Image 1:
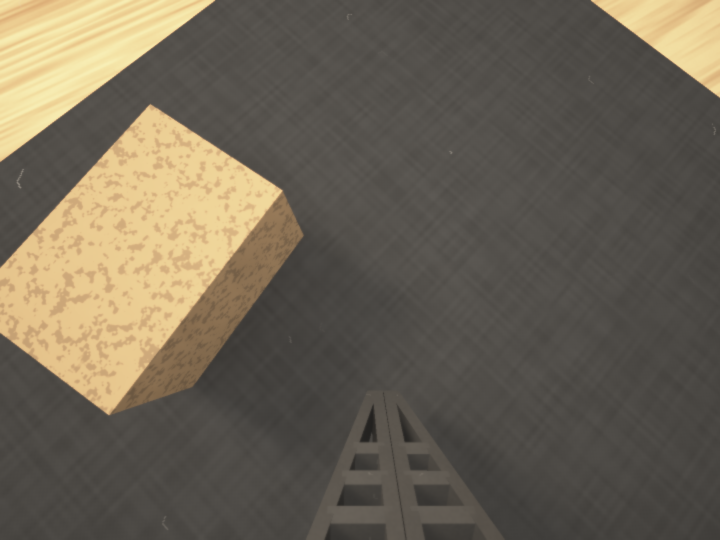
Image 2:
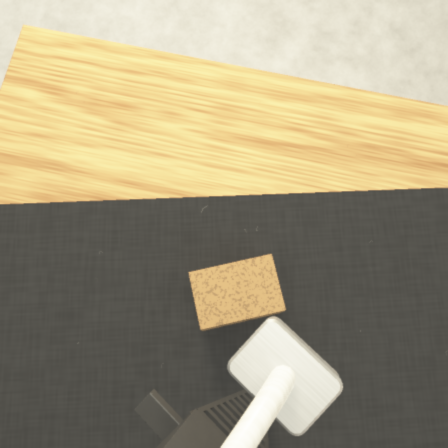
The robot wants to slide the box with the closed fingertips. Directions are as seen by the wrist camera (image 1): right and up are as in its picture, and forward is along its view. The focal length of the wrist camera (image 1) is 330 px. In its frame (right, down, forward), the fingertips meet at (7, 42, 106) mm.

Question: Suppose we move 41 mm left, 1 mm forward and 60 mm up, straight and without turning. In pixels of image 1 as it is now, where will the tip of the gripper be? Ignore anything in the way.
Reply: (255, 214)

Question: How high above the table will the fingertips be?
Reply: 25 mm

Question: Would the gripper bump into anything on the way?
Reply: Yes
